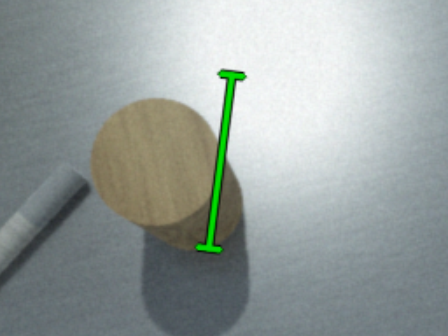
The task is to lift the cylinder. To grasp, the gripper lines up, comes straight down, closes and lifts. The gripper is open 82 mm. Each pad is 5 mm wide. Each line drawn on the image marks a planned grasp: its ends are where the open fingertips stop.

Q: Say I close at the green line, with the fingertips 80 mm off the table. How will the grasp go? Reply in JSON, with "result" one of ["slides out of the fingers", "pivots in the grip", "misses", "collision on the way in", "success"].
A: {"result": "misses"}
